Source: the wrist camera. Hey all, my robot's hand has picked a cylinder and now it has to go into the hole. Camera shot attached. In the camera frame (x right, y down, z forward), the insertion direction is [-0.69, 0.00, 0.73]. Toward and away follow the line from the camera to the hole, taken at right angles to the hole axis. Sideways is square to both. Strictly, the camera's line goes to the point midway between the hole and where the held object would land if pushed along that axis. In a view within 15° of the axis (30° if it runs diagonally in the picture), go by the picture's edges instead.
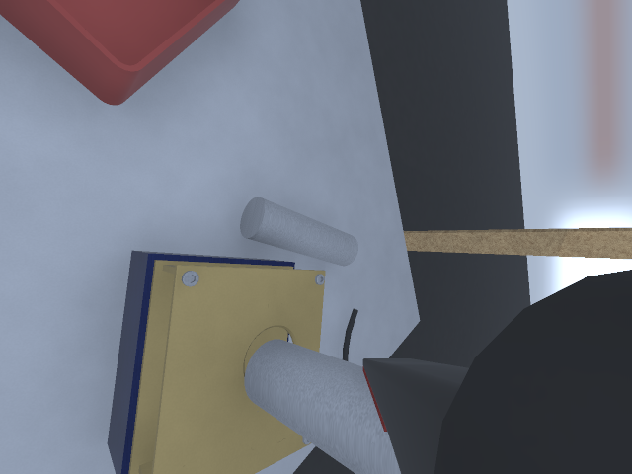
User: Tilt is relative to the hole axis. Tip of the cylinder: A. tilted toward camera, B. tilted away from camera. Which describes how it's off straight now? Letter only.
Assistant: B

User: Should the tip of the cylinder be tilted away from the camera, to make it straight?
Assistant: No

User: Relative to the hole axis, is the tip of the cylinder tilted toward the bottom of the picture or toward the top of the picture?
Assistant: Down

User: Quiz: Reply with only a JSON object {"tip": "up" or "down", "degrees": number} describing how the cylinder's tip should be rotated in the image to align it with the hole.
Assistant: {"tip": "up", "degrees": 3}

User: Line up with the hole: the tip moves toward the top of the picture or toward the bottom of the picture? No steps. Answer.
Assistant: Up

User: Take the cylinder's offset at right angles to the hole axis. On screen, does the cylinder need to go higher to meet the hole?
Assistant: Yes

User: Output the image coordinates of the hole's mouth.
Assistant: (272, 358)

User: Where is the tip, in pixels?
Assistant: (272, 371)

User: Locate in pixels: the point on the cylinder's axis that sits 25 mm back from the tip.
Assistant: (304, 387)

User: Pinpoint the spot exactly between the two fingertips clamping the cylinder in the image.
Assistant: (385, 415)

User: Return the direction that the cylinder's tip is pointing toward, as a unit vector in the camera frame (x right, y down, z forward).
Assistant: [-0.68, 0.06, 0.73]

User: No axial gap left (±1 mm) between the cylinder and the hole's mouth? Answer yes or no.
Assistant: No

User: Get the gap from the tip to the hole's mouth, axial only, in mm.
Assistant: 4

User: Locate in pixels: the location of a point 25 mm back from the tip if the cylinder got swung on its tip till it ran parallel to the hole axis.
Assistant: (305, 391)

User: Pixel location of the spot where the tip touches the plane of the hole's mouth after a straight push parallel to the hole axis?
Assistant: (267, 368)

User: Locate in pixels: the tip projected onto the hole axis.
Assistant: (277, 361)
